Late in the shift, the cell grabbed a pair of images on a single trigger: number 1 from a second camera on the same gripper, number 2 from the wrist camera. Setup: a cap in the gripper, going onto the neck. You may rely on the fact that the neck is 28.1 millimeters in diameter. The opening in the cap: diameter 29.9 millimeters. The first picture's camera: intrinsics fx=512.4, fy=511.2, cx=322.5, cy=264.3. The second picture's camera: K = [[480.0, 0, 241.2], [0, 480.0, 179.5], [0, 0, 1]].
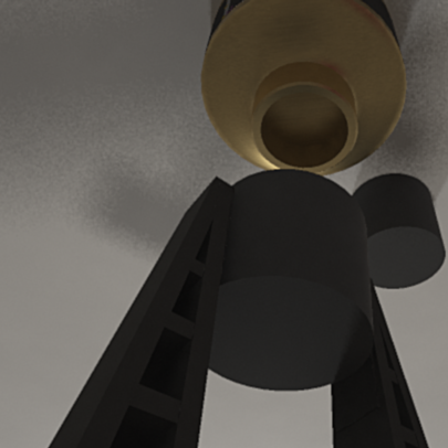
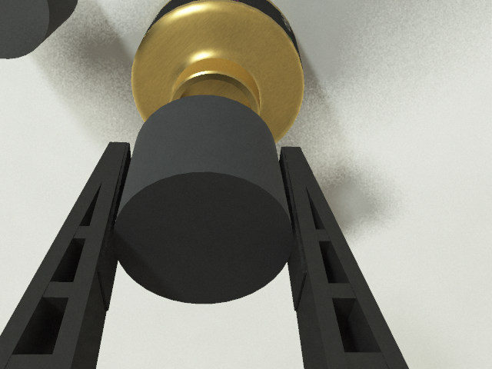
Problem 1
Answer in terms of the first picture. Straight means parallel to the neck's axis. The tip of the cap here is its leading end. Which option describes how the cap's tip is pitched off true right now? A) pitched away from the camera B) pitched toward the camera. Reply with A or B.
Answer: A
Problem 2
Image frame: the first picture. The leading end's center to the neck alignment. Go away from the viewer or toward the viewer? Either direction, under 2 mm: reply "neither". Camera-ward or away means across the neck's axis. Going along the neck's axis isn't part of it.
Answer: toward
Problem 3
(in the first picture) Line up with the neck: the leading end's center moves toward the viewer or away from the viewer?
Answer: toward
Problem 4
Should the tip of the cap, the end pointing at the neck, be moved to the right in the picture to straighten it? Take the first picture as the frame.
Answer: No
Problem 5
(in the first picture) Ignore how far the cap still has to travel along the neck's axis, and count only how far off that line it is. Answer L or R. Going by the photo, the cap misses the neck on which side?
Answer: L
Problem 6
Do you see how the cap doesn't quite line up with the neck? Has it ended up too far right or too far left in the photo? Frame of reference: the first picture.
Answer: It's ended up too far left.
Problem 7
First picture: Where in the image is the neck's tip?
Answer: (304, 132)
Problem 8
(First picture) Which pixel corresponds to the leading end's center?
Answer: (289, 232)
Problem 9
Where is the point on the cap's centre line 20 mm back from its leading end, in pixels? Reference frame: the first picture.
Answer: (283, 299)
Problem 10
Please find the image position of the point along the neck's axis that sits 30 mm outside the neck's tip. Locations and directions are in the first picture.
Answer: (305, 209)
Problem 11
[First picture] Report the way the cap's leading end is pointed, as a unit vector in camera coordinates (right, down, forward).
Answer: [0.02, -0.70, 0.71]
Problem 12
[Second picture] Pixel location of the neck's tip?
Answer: (214, 114)
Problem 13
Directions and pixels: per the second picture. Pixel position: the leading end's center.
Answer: (206, 158)
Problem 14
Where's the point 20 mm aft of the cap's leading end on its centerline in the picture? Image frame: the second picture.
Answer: (204, 211)
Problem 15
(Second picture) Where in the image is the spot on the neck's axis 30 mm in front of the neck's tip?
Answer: (206, 169)
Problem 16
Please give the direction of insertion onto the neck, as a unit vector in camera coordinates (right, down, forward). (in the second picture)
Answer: [0.02, -0.57, 0.82]
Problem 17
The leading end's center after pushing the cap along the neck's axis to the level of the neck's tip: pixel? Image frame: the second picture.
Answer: (214, 99)
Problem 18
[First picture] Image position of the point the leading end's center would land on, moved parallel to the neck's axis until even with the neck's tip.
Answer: (291, 145)
